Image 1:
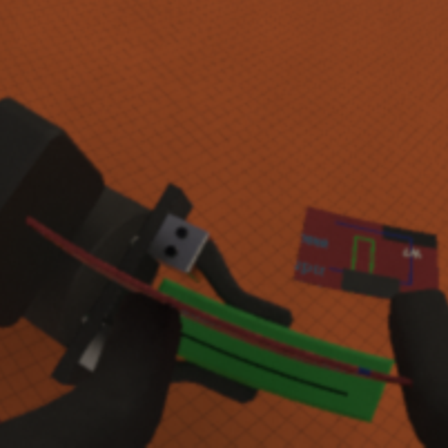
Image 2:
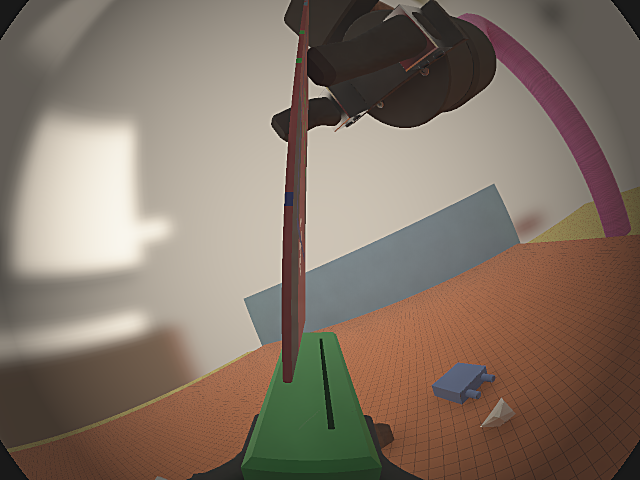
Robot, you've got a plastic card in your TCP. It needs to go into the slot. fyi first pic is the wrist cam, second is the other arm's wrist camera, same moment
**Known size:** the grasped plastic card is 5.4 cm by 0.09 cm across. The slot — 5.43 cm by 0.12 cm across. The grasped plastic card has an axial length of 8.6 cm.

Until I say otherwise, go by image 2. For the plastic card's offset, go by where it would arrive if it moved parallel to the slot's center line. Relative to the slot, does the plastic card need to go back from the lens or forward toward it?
Back from the lens, 14.9 mm.
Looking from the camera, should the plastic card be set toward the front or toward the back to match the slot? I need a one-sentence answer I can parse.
It should be set toward the back.
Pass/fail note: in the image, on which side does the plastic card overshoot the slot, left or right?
Left
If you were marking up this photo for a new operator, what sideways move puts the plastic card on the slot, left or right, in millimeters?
Right, 5.7 mm
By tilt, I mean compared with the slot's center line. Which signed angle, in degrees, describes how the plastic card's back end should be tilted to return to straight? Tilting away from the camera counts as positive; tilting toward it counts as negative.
-8°
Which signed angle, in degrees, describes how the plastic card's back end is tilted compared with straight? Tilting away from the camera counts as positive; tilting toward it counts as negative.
+8°
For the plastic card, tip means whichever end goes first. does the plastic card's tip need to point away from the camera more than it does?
yes
